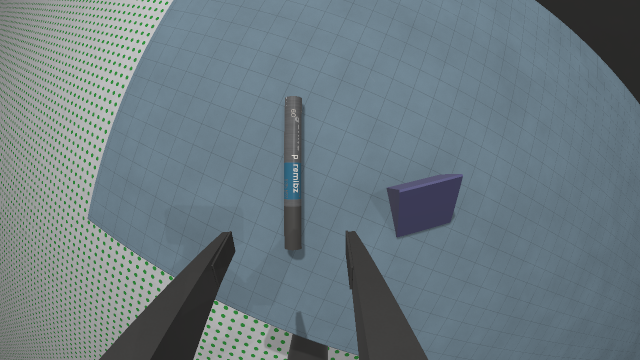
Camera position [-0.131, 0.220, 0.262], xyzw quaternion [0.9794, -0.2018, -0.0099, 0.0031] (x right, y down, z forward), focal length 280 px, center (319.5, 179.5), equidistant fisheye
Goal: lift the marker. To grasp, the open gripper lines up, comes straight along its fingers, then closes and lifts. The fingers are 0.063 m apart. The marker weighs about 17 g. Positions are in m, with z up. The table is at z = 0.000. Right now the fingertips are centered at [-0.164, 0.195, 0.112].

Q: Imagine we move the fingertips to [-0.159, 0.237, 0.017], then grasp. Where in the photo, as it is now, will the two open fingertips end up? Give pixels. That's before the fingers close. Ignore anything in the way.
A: [254, 172] and [324, 170]

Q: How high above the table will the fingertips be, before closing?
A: 0.017 m

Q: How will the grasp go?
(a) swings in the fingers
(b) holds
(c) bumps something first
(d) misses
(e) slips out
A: e

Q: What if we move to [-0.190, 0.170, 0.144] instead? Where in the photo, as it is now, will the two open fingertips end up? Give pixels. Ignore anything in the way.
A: [194, 315] and [319, 323]

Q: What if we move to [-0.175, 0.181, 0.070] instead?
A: [247, 251] and [334, 251]
